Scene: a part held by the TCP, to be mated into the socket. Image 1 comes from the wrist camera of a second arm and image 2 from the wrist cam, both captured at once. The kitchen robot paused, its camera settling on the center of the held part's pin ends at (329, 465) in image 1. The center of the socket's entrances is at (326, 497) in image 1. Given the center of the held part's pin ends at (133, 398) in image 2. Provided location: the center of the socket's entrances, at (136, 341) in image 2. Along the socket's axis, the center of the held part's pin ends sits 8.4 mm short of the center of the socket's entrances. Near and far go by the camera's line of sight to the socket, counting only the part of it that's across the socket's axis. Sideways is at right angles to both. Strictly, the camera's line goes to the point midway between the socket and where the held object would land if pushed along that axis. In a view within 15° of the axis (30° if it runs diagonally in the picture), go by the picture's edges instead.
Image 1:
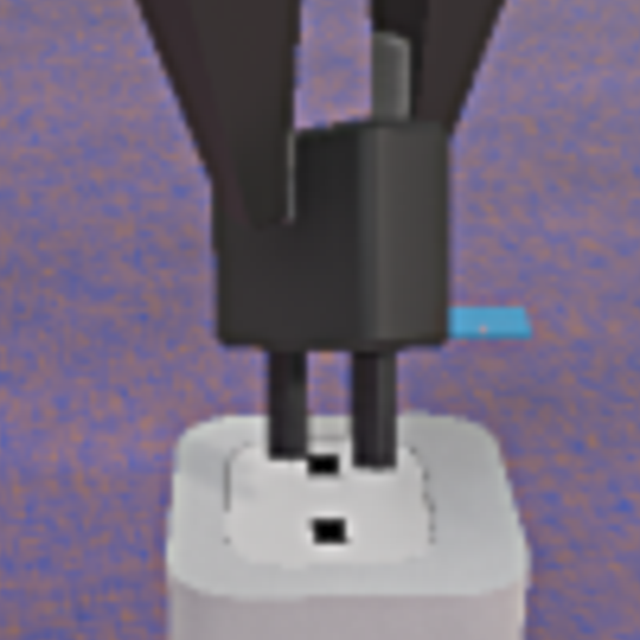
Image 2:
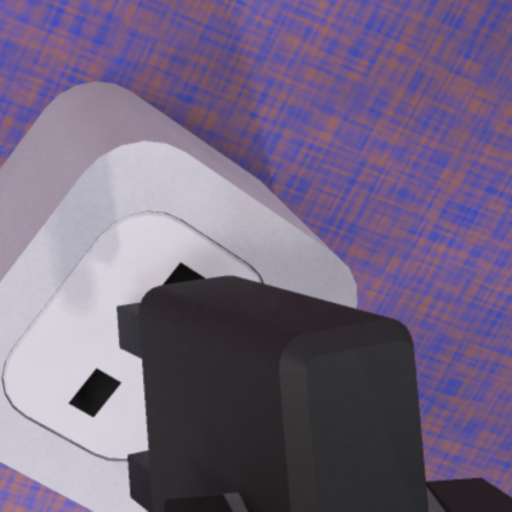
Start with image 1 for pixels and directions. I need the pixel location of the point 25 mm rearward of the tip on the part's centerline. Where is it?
(327, 303)

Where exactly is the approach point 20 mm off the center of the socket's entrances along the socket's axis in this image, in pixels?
(328, 384)

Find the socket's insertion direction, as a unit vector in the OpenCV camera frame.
[0.01, 0.86, 0.51]

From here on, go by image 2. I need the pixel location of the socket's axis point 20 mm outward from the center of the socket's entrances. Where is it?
(177, 423)

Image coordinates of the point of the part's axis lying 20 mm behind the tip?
(207, 441)

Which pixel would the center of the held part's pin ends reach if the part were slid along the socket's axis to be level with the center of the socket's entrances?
(118, 365)

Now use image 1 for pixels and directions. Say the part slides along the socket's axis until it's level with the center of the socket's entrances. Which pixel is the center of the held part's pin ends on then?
(328, 512)

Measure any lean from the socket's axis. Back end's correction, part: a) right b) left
a

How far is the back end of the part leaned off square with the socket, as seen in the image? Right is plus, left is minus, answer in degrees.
-2°

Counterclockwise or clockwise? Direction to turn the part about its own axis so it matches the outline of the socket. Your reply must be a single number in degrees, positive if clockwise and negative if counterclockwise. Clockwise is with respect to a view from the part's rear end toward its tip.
35

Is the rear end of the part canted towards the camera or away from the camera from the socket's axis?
Away

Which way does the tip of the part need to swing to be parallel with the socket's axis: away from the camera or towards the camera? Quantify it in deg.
23° away

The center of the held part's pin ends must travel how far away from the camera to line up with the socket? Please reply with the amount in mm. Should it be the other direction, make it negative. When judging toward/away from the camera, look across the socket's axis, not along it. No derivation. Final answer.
4.9

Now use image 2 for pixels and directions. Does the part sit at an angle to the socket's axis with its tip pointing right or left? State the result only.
Left

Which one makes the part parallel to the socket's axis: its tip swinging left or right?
Right
